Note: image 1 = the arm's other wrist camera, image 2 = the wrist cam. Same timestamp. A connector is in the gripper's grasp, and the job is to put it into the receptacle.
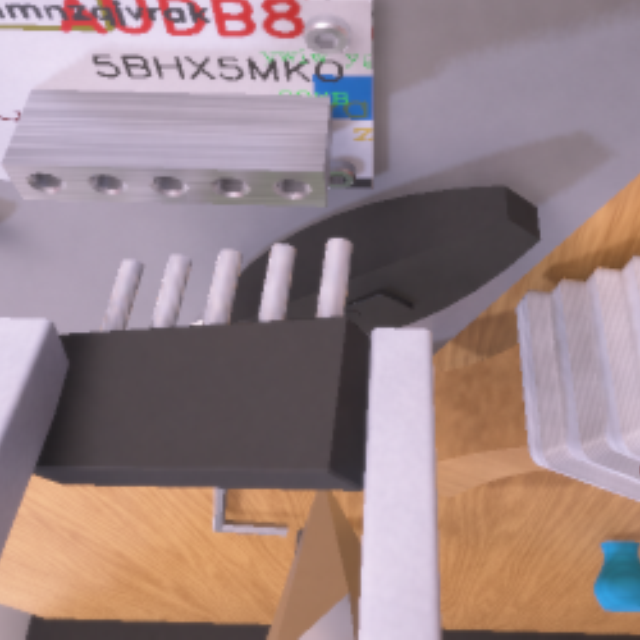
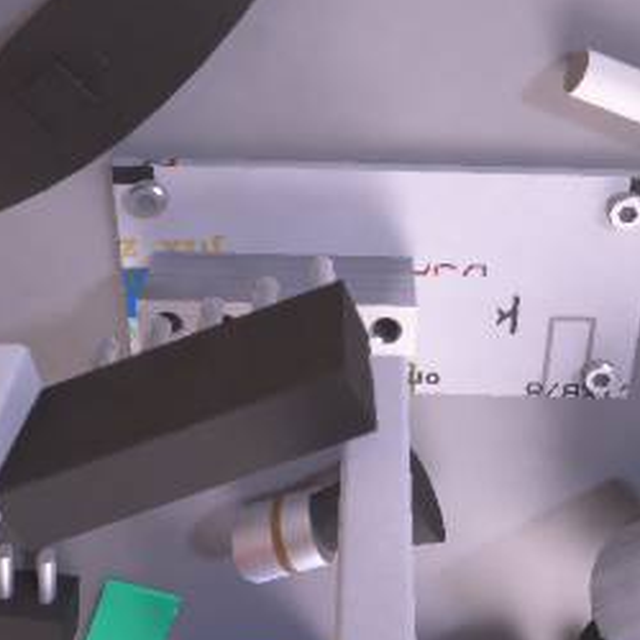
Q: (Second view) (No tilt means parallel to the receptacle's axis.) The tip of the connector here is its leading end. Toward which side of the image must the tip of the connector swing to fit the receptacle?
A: Right
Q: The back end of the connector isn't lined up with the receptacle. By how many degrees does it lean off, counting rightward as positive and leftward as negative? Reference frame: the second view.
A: +3°
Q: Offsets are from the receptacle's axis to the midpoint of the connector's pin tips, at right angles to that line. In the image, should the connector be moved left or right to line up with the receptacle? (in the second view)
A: Right
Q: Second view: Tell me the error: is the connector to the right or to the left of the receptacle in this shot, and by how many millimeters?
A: To the left, 9 millimeters
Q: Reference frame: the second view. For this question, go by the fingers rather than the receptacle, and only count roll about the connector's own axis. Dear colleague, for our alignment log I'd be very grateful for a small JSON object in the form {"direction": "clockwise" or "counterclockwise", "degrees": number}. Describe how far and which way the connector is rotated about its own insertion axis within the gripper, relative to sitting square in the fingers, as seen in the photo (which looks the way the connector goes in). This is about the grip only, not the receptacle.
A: {"direction": "counterclockwise", "degrees": 23}
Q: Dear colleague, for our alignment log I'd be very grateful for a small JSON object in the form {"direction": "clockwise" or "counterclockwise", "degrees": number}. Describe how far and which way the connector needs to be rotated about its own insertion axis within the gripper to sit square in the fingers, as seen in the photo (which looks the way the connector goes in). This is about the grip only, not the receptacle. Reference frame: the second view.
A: {"direction": "clockwise", "degrees": 23}
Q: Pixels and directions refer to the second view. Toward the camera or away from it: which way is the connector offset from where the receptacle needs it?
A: Toward
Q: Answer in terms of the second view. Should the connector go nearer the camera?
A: No
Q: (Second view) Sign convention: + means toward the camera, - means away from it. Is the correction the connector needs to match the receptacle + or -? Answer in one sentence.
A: The correction is -.
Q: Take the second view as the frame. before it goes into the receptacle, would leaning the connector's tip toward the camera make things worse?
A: no
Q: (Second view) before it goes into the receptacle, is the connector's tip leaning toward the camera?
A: no
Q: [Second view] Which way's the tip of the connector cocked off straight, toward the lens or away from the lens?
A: Away
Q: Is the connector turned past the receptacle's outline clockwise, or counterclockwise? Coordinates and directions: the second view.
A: counterclockwise
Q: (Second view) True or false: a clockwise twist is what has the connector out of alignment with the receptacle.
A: False
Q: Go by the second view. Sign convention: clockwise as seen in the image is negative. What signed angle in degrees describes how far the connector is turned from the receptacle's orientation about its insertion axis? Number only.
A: 23
